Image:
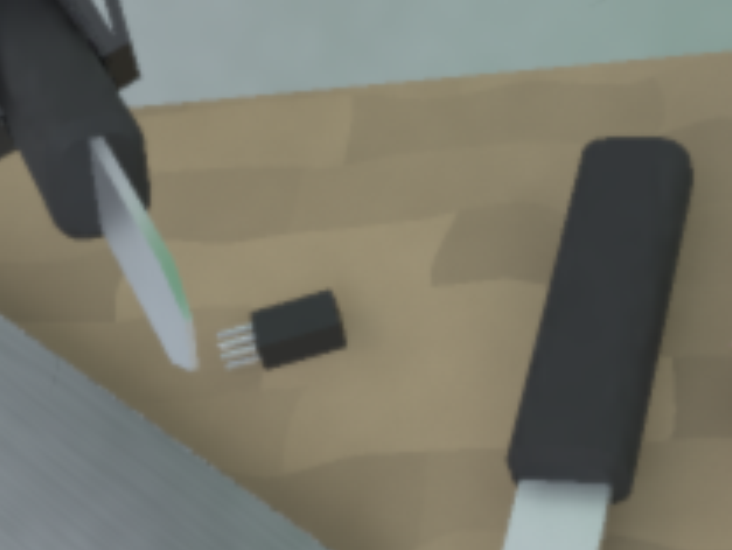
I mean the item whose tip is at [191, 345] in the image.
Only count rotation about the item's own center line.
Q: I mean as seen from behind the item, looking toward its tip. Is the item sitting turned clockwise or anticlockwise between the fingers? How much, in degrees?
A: 18° anticlockwise
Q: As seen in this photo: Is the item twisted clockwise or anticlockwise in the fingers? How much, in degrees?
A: 18° clockwise
